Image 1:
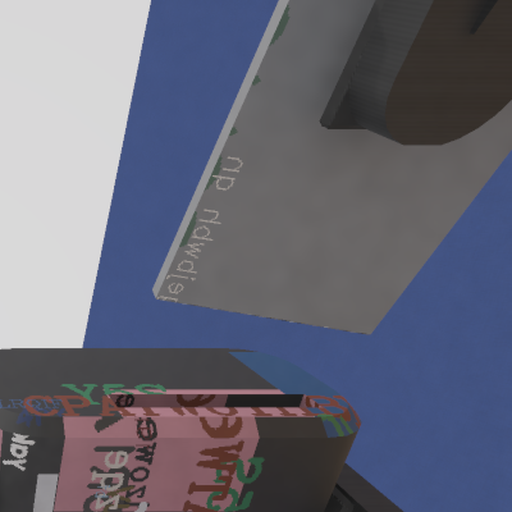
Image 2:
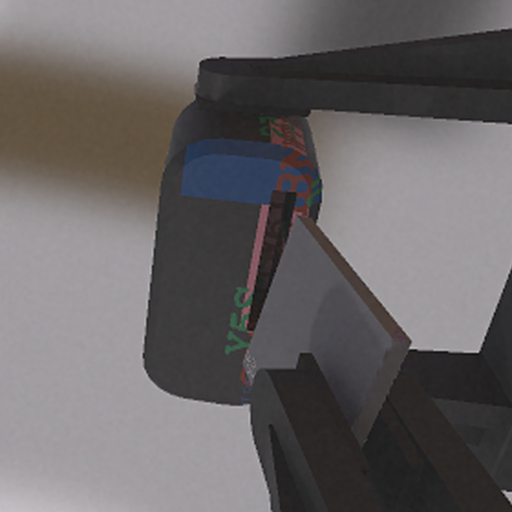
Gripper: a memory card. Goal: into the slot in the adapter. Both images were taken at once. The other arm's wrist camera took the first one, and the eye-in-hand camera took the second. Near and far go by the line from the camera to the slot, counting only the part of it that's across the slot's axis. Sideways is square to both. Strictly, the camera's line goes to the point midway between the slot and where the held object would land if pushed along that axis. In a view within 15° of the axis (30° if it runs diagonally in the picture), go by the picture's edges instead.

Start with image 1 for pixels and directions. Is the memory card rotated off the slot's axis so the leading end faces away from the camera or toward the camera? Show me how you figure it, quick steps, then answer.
If it were straight, the memory card would be seen about 73° from end-on
It's seen about 67° from end-on
Its rear end leans 73 - 67 = 6° toward the camera, so its leading end points away from the camera
=> Away
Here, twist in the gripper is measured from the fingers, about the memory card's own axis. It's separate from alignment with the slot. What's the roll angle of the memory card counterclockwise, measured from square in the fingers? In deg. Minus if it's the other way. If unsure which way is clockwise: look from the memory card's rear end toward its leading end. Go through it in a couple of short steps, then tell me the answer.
Across its leading end, its midline runs from [153, 295] to [364, 330]
Square in the fingers, that would run from [158, 304] to [354, 320]
So it's rolled about 10° clockwise
=> -10
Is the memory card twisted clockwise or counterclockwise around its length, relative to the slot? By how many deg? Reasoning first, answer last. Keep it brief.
Across its leading end, its midline runs from [153, 295] to [364, 330]
Matched to the slot, that would run from [158, 304] to [354, 321]
So it's rolled about 9° clockwise
=> 9 degrees clockwise
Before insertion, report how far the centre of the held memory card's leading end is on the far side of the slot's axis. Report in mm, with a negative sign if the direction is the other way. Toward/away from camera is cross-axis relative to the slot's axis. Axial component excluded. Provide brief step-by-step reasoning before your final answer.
Image 1: leading end at [257, 312], slot at [213, 400]
Image 2: leading end at [275, 293], slot at [270, 265]
Let g be the gap along the axis, d the offset away from image 1's camera, and s the offset to the right in image 1
s ≈ 1.9 mm
In image 1 it looks 11.2 mm out along the axis: 0.9 g + 0.43 d - 0.01 s = 11.2
In image 2 it looks 4.0 mm out along the axis: 0.5 g - 0.63 d - 0.59 s = 4.0
Solving: g = 11.9 mm, d = 1.3 mm
=> 1.3
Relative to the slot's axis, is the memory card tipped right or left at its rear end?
Right
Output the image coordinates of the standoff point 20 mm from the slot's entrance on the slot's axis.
[257, 243]
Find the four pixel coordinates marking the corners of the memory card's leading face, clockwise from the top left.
[151, 291], [360, 326], [369, 335], [155, 299]
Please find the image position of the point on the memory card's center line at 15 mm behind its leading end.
[331, 187]
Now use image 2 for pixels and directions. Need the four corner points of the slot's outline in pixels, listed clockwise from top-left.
[272, 189], [297, 192], [268, 333], [246, 330]
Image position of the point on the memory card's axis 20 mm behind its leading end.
[320, 373]
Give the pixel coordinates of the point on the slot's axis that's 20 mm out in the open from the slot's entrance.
[274, 340]
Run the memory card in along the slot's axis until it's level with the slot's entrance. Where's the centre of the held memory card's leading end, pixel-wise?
[272, 252]
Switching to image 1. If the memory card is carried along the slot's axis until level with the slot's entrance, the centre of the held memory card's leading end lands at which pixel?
[231, 400]
